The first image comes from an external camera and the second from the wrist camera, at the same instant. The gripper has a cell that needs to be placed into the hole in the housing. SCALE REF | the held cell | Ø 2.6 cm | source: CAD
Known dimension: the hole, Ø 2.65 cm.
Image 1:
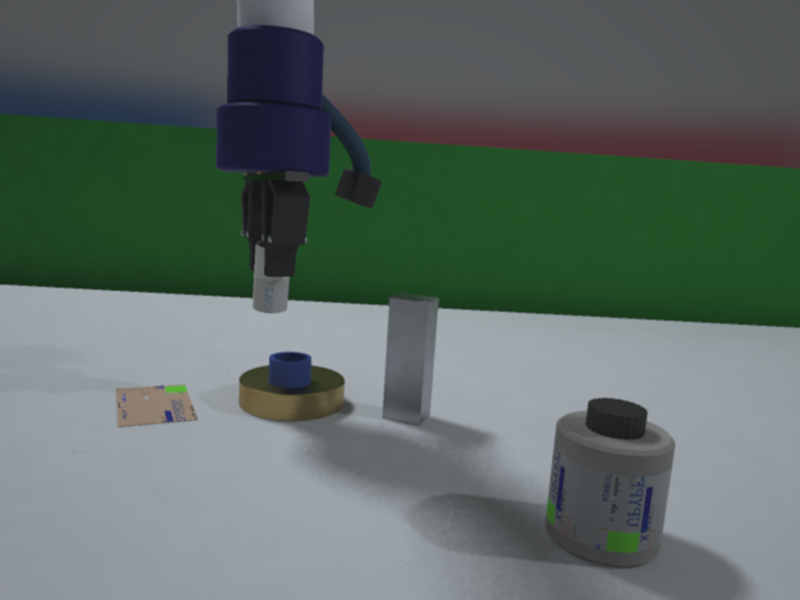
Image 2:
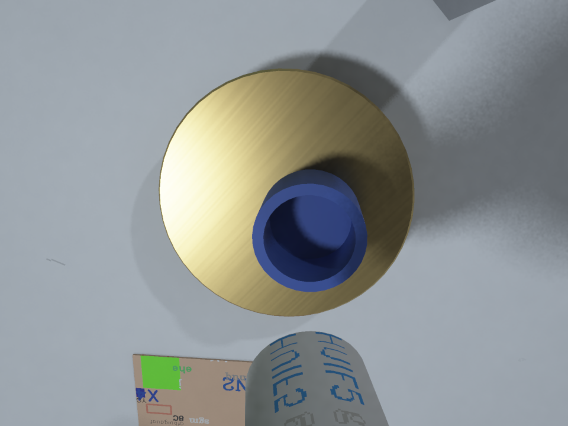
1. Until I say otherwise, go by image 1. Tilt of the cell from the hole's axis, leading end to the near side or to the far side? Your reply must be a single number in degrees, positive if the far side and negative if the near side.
8
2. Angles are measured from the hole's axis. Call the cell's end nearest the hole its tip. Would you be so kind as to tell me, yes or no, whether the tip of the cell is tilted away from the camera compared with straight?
Yes
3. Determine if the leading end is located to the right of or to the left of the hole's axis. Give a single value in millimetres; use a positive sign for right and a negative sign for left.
-17.0
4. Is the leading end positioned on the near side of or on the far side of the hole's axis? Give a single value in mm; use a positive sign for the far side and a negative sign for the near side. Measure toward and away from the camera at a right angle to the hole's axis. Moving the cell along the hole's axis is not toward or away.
-5.4
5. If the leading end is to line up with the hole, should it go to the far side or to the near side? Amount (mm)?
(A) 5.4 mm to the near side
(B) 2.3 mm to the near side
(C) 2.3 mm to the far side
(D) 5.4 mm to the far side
D
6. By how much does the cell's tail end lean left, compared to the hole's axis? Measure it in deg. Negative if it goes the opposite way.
-2
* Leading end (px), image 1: (269, 307)
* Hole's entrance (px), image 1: (290, 356)
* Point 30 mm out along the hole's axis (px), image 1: (291, 319)
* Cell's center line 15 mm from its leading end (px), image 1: (271, 289)
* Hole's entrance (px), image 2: (309, 239)
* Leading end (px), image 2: (306, 383)
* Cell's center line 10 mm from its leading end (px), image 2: (313, 418)
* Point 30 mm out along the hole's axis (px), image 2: (306, 286)
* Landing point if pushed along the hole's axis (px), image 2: (310, 295)
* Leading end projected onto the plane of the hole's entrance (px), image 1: (268, 358)
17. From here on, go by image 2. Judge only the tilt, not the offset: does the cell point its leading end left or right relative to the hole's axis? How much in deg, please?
Left, 9°
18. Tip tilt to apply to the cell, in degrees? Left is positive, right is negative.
-9°
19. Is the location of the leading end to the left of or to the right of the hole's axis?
Right
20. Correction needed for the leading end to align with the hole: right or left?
Left
